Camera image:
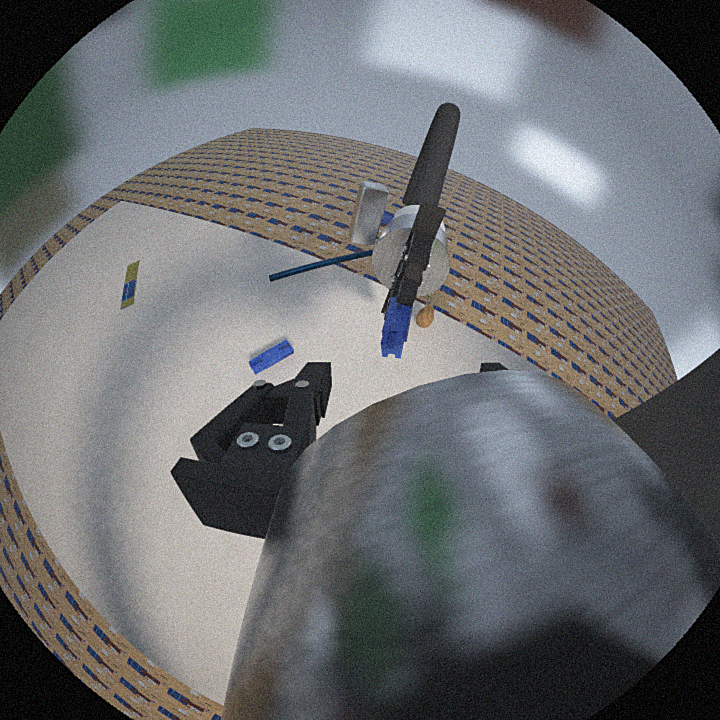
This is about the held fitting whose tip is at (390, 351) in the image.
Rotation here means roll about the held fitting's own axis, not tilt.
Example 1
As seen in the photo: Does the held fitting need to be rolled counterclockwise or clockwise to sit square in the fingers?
Clockwise
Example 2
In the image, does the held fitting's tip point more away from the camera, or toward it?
Toward
